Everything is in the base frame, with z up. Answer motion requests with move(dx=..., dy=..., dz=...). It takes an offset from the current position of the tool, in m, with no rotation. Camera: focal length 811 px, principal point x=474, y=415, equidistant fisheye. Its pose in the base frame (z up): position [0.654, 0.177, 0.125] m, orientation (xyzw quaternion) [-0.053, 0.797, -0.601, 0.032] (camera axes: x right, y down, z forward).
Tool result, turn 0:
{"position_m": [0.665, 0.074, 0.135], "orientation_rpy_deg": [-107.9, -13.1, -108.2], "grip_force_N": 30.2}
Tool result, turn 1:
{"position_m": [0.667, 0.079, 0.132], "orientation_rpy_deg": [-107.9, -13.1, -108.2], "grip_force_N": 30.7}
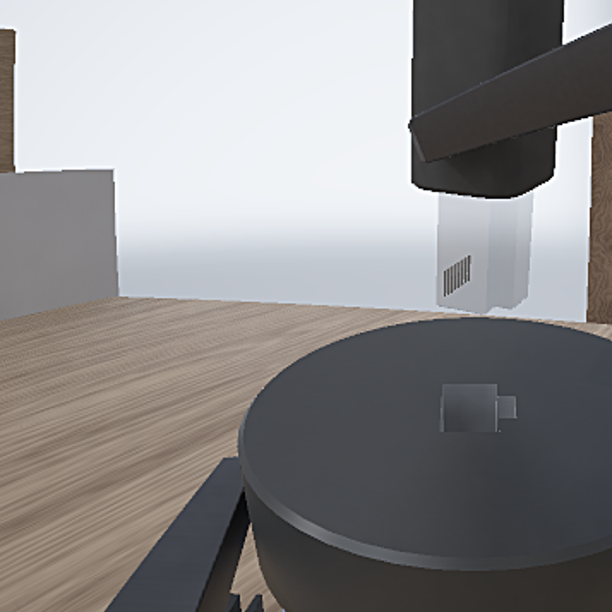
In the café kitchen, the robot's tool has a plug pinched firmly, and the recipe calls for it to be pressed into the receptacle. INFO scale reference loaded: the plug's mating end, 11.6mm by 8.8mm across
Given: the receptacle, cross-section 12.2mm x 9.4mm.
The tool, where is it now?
[0.667, 0.079, 0.132]
